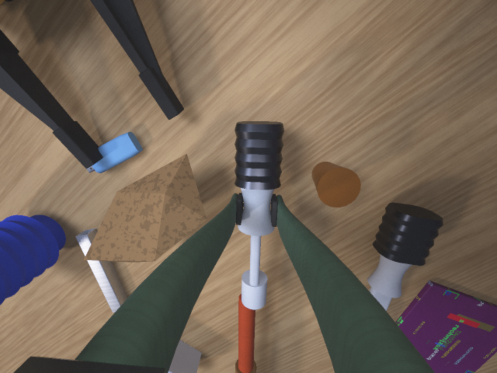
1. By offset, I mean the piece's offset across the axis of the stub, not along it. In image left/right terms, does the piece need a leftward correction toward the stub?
Yes
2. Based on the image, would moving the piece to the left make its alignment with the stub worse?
No
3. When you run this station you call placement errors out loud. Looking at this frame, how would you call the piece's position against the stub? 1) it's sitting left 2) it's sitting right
2
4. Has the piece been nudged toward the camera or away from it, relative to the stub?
Toward it
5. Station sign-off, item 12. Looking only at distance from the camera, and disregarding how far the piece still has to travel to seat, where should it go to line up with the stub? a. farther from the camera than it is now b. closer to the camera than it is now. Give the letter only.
a
